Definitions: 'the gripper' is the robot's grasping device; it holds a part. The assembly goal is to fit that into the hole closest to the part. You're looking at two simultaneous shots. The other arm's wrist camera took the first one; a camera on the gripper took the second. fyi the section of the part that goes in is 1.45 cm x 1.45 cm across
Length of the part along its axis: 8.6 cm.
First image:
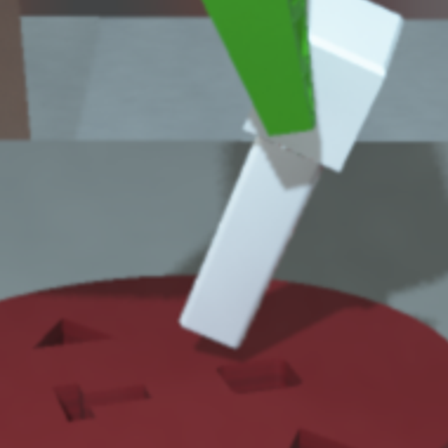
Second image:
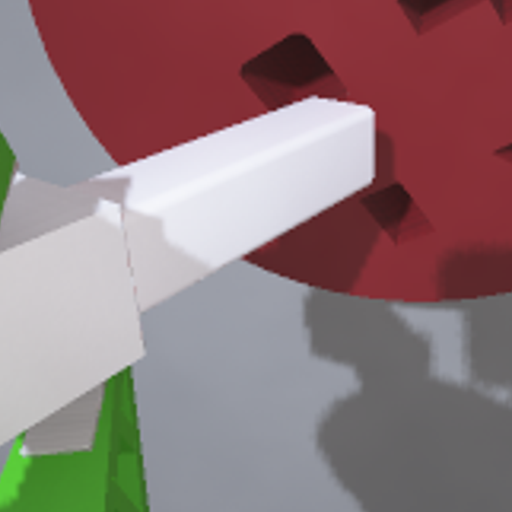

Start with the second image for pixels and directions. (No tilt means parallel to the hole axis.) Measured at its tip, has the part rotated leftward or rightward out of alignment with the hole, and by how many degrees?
Rightward, 29°

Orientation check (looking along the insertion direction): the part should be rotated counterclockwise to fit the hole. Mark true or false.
True

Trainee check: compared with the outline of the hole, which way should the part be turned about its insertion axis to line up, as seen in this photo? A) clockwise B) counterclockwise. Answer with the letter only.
B

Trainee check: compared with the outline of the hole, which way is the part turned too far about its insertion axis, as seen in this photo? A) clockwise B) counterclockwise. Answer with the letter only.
A

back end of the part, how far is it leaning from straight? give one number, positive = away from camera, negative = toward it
-11°

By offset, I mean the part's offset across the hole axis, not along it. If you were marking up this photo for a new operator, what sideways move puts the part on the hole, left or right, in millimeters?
Left, 11.7 mm

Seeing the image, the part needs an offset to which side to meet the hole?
The left

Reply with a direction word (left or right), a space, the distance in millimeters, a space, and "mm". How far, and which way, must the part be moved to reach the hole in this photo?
left 11.7 mm
